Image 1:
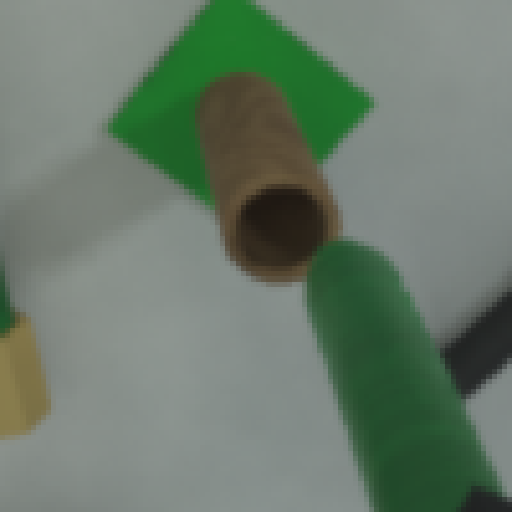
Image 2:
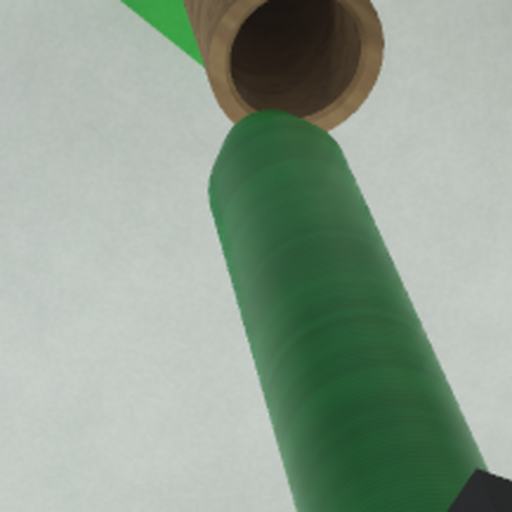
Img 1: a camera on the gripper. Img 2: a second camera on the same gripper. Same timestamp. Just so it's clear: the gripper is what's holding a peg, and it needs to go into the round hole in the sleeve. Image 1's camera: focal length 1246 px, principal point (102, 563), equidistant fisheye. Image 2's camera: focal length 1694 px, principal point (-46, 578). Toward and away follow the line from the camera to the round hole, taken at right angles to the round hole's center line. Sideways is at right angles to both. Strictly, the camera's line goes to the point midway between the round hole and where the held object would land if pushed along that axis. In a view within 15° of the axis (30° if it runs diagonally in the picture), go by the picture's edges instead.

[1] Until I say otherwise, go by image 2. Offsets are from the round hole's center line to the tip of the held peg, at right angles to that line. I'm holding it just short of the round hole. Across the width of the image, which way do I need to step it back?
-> To the right.

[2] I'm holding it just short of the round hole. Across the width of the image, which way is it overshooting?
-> To the left.
